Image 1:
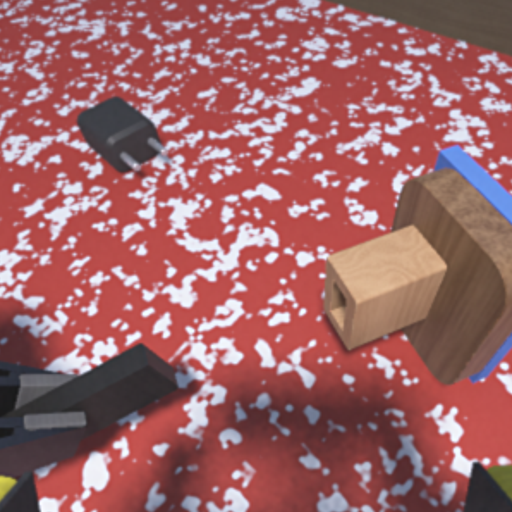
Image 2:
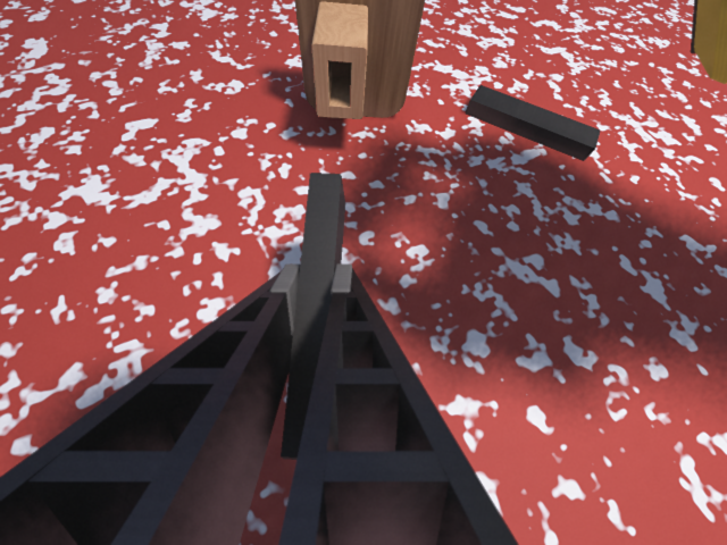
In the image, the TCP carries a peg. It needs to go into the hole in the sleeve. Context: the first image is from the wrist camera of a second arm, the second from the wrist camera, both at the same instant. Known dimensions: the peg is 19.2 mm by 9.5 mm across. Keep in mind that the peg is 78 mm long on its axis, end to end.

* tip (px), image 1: x=161, y=365
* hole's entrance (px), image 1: x=337, y=305
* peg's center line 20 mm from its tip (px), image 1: x=109, y=393
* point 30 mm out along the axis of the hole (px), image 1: x=262, y=335
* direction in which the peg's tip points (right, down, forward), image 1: [0.89, -0.46, -0.05]
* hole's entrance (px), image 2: x=339, y=85
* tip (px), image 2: x=329, y=187
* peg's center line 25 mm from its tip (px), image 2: x=323, y=260
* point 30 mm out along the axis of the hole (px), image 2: x=335, y=130
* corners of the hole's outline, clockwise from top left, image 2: x=327, y=61, x=351, y=63, x=350, y=107, x=329, y=105
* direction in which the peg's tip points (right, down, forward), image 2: [0.05, -0.97, 0.23]
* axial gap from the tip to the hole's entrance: 65.3 mm
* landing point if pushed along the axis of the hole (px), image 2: x=339, y=73
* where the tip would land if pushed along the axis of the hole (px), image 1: x=338, y=297
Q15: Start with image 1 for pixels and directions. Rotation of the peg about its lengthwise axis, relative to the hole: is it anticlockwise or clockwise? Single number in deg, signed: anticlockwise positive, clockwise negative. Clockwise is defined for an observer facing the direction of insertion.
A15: +4
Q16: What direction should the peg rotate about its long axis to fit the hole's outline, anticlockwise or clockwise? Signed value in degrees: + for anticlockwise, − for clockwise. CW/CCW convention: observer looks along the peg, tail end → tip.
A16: -4
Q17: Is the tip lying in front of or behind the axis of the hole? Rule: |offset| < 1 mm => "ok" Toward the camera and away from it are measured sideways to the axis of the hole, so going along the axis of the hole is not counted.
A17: in front
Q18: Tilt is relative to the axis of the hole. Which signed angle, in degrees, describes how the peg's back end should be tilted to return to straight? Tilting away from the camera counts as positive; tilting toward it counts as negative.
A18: -13°
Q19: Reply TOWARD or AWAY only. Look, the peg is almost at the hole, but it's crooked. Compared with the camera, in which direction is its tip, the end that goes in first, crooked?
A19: TOWARD
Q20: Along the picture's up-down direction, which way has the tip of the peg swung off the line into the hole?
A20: Upward
